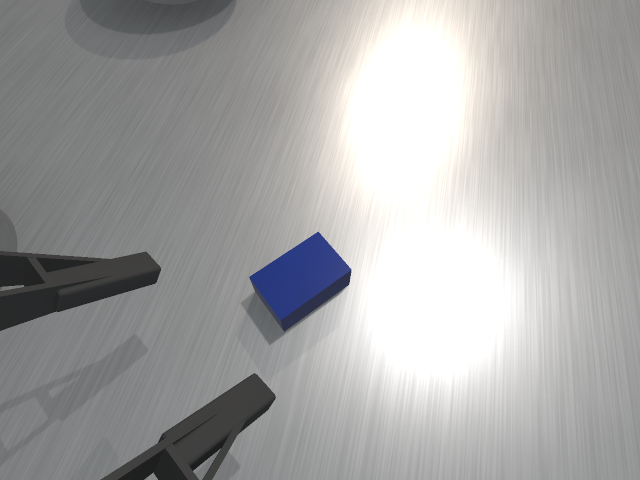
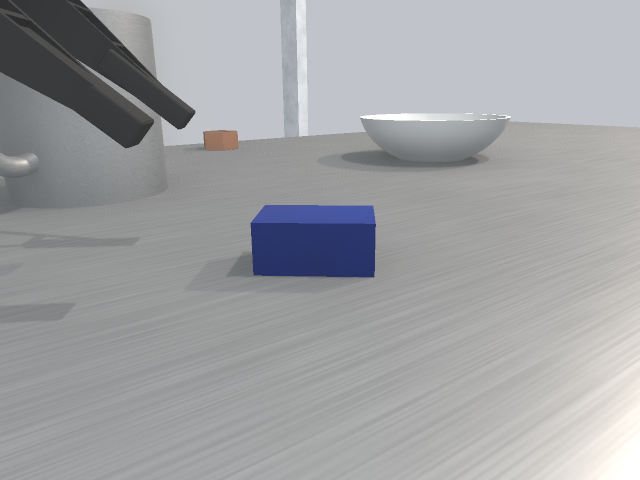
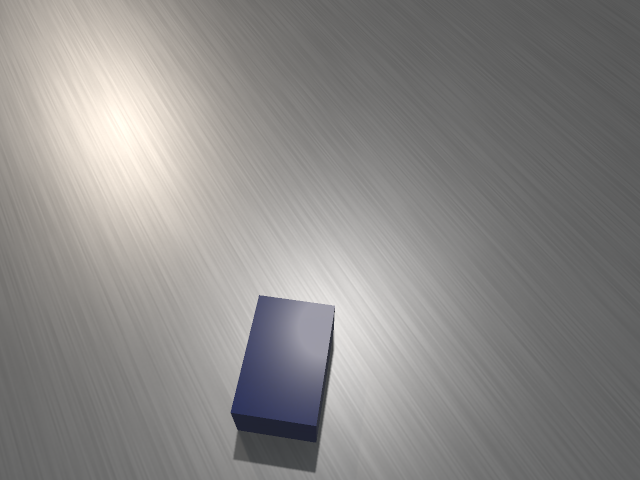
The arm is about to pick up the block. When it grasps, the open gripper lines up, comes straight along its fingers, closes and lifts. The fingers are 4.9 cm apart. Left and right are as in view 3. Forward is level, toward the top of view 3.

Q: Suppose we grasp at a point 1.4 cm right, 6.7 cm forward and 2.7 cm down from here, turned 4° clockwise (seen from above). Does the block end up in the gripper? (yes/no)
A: no
